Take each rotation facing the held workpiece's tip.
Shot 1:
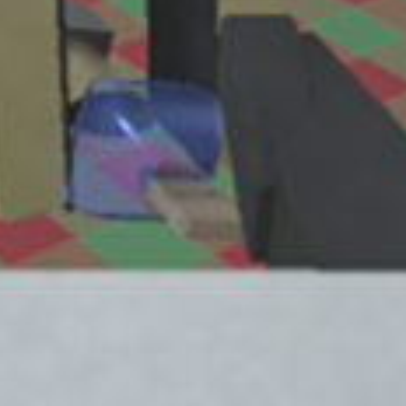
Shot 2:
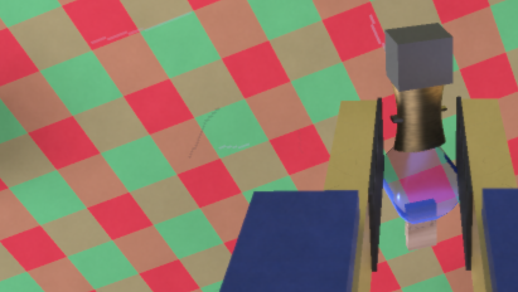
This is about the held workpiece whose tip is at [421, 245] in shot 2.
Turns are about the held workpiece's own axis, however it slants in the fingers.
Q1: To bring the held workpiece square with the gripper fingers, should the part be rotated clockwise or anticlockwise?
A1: Anticlockwise
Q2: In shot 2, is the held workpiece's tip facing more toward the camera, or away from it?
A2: Away
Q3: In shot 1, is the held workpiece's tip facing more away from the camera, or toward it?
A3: Toward
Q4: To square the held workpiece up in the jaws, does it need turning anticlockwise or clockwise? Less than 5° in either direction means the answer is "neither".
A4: Anticlockwise
